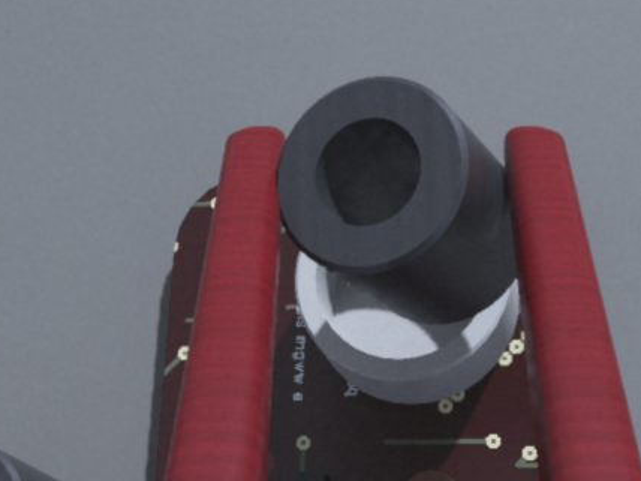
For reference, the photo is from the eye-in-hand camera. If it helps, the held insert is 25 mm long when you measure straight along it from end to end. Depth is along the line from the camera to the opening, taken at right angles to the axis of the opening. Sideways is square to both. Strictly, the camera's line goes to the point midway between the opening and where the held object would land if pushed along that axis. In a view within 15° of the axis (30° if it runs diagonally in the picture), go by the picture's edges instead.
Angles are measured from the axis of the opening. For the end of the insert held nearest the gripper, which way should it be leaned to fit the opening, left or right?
right
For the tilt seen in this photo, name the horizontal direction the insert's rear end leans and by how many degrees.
Left, 12°
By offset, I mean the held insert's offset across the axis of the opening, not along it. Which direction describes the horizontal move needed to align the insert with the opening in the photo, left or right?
Left
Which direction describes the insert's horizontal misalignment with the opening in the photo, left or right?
Right
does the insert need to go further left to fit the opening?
yes
